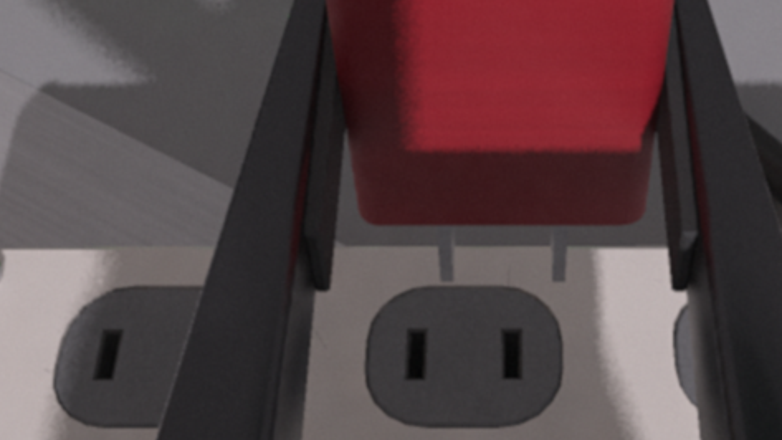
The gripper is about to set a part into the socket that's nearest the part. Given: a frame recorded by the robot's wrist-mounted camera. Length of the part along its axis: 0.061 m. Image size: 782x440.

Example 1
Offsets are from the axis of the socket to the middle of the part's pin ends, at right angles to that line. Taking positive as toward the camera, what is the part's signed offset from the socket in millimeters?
+3 mm
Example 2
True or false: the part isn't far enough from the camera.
True
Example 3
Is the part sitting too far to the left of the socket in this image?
No
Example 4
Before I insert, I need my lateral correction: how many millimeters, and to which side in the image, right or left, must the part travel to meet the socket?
5 mm, left
